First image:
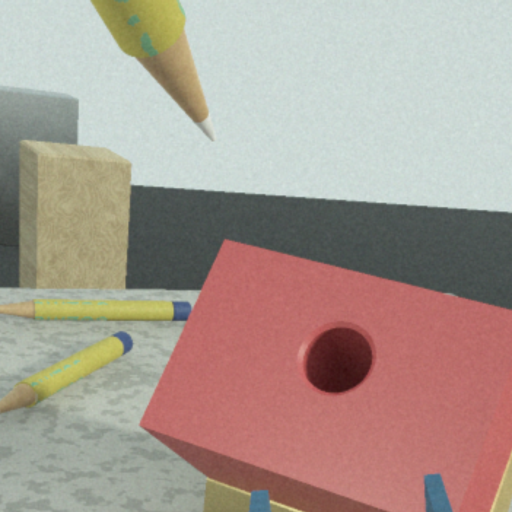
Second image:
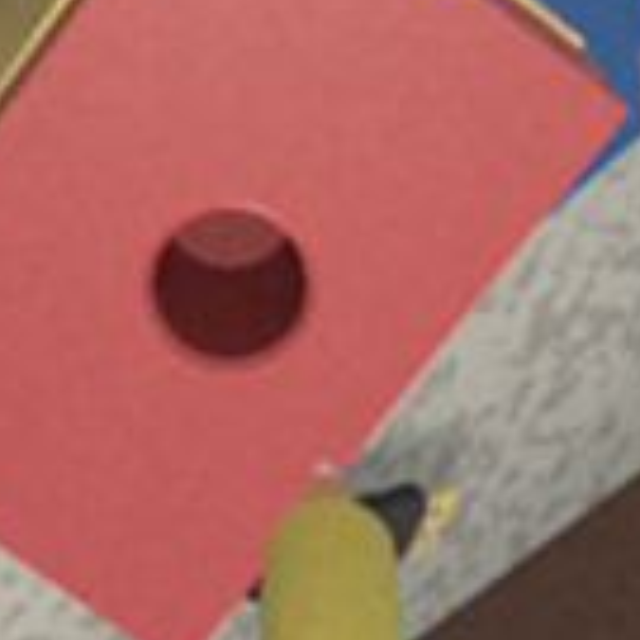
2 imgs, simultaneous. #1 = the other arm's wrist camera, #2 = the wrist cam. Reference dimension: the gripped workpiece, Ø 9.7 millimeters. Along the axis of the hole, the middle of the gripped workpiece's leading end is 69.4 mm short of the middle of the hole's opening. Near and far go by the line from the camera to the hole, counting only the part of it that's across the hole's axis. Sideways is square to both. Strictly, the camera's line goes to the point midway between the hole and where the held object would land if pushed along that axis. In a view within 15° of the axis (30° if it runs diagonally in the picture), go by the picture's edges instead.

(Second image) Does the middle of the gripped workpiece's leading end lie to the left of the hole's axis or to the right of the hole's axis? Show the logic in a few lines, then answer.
Leading end at (322, 468), hole at (230, 286)
Gap along the axis ≈ 69.4 mm
Pushed straight in, it lands at (300, 271)
Its miss has a component of 70.7 px to the right
Scale that way ≈ 9.62 px/mm
Offset = 70.7 / 9.62 = 7.3 mm
Answer: Right
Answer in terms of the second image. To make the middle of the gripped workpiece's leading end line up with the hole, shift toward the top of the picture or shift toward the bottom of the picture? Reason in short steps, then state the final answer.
Leading end at (322, 468), hole at (230, 286)
Gap along the axis ≈ 69.4 mm
Pushed straight in, it lands at (300, 271)
Its miss has a component of 15.4 px toward the top of the picture
Scale that way ≈ 9.41 px/mm
Offset = 15.4 / 9.41 = 1.6 mm
Answer: Down
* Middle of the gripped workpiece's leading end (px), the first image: (213, 138)
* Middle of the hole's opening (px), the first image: (336, 358)
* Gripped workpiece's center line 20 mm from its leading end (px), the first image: (160, 43)
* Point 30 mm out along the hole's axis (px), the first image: (301, 295)
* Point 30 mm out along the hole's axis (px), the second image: (230, 361)
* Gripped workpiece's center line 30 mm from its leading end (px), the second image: (331, 595)
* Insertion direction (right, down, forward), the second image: [-0.01, -0.32, 0.95]
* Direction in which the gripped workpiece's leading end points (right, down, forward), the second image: [0.00, -0.32, 0.95]
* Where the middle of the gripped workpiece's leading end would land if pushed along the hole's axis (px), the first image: (321, 332)
